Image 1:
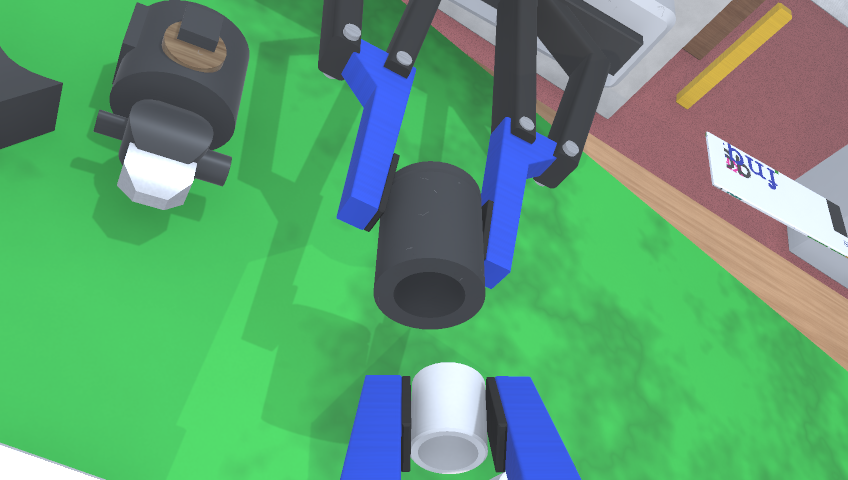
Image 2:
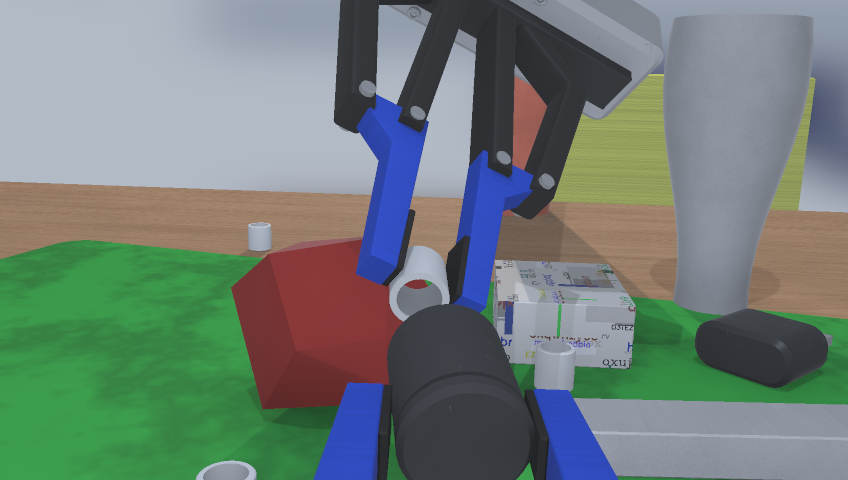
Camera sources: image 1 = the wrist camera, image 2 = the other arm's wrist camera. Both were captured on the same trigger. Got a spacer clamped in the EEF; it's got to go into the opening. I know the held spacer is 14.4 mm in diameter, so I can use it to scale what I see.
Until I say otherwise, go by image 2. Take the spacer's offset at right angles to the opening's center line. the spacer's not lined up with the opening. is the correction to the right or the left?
to the right
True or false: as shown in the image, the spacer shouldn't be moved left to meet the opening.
True
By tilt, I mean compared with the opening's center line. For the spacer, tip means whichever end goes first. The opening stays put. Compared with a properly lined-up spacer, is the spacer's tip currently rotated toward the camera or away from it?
The tip is rotated 3.8° away from the camera.
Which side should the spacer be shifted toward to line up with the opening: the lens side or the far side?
the far side
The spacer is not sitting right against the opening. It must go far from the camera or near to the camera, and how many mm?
Far from the camera, by 3 mm.
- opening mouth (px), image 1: (429, 295)
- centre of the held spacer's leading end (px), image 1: (448, 386)
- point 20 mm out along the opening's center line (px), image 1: (427, 373)
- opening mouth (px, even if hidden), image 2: (444, 356)
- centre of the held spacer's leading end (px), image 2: (419, 299)
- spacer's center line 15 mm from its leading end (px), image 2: (417, 270)
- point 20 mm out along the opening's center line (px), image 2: (434, 314)
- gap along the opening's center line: 23 mm
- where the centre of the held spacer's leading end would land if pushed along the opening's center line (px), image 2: (429, 346)
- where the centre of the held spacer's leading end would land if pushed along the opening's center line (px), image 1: (448, 294)
